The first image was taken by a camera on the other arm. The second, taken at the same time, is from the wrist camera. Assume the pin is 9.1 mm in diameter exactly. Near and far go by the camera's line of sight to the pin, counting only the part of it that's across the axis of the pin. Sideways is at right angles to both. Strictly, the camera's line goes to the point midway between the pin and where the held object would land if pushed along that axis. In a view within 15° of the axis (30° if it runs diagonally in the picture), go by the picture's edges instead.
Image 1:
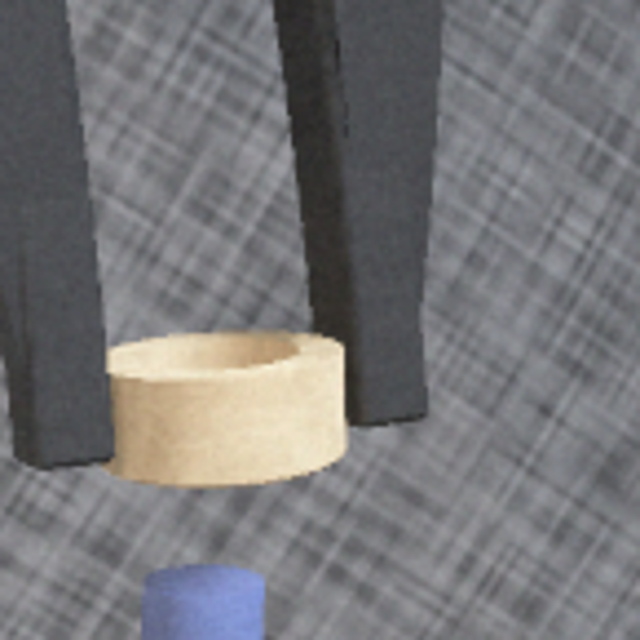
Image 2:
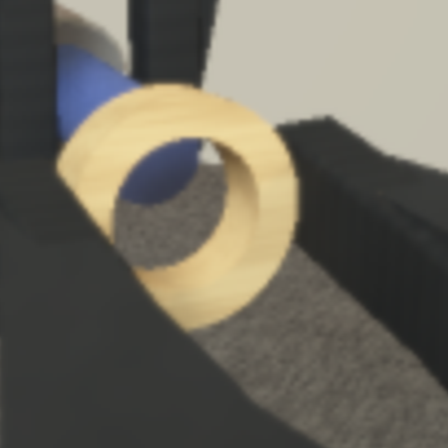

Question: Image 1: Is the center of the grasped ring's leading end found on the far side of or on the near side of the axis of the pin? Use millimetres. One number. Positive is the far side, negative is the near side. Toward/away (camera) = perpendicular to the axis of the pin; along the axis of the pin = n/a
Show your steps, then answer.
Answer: Image 1: leading end at [221, 455], pin at [203, 581]
Image 2: leading end at [158, 197], pin at [151, 154]
Let g be the gap along the axis, d the offset away from image 1's camera, and s the offset to the right in image 1
s ≈ 1.1 mm
In image 1 it looks 9.1 mm out along the axis: 0.96 g + 0.27 d = 9.1
In image 2 it looks 2.3 mm across the axis (down is positive): 0.92 d + 0.4 s = 2.3
Solving: g = 8.9 mm, d = 2.0 mm
=> 2.0
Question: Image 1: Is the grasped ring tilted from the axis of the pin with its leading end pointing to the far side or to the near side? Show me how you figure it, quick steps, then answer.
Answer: If it were straight, the grasped ring would be seen about 79° from end-on
It's seen about 76° from end-on
Its back end leans 79 - 76 = 3° to the near side, so its leading end points to the far side
=> Far side
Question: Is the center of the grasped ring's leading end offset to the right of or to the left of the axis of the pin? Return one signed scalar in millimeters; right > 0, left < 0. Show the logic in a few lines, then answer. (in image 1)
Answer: Leading end at [221, 455], pin at [203, 581]
Gap along the axis ≈ 8.9 mm
Pushed straight on, it lands at [218, 573]
Its miss has a component of 14.4 px right
Scale that way ≈ 13.26 px/mm
Offset = 14.4 / 13.26 = 1.1 mm
=> 1.1
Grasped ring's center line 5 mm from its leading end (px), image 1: [219, 388]
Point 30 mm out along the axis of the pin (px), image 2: [255, 238]
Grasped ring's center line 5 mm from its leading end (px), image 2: [176, 208]
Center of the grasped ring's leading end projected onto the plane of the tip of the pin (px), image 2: [132, 174]
